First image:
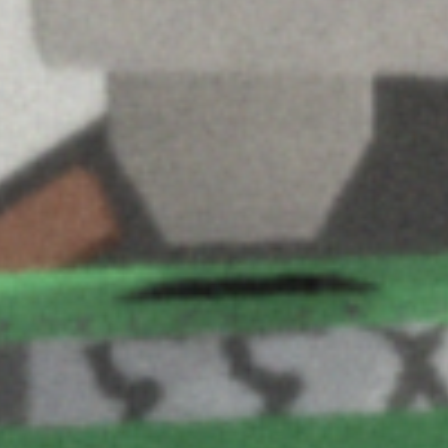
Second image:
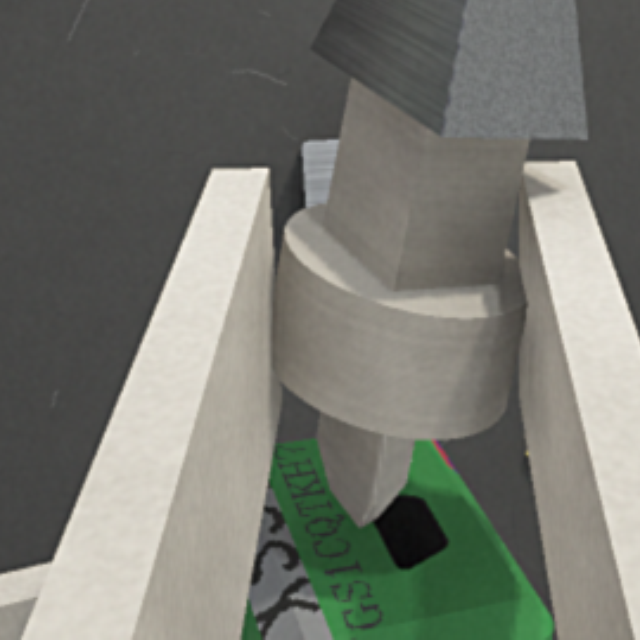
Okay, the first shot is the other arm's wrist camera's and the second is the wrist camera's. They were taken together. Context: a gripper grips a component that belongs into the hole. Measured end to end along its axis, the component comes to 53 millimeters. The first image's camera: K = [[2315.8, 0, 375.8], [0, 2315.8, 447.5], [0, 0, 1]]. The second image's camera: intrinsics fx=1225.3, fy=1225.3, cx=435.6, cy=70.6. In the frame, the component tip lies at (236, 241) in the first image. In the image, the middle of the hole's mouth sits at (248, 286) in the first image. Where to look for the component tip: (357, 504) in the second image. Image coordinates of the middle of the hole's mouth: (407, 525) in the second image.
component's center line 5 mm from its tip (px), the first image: (231, 118)
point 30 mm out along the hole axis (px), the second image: (430, 215)
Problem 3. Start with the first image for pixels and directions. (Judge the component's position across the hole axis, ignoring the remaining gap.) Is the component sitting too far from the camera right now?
No
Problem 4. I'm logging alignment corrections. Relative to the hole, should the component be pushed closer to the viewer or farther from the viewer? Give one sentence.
It should be pushed farther from the viewer.
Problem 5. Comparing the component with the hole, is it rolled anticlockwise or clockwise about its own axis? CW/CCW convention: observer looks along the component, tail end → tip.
anticlockwise
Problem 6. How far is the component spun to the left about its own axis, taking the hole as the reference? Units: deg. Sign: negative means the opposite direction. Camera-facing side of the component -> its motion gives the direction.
-10
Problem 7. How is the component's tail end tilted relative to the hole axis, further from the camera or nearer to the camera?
further
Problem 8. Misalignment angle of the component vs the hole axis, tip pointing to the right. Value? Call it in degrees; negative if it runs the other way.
-1
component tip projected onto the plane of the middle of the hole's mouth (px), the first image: (239, 305)
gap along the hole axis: 2.7 mm
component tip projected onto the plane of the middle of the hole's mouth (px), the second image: (355, 531)
